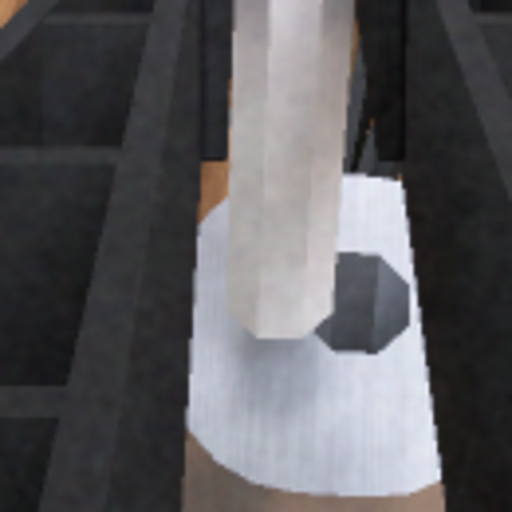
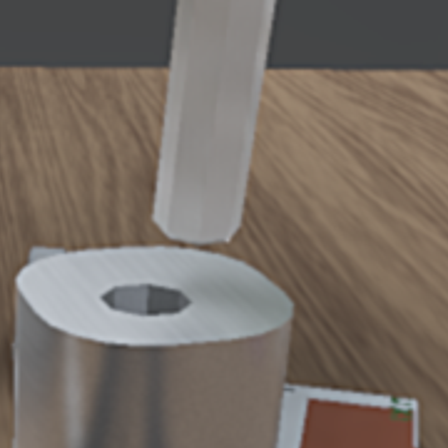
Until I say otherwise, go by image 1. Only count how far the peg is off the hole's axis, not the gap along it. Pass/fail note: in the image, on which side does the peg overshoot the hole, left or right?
Left
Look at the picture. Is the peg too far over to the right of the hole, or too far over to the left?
left
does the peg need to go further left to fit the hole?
no
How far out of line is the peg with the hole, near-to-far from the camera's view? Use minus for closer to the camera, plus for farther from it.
-4 mm
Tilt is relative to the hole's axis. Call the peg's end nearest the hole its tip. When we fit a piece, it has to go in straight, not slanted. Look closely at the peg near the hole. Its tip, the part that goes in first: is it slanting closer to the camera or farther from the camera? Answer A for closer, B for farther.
A
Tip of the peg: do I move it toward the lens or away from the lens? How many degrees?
Away from the lens, 9°
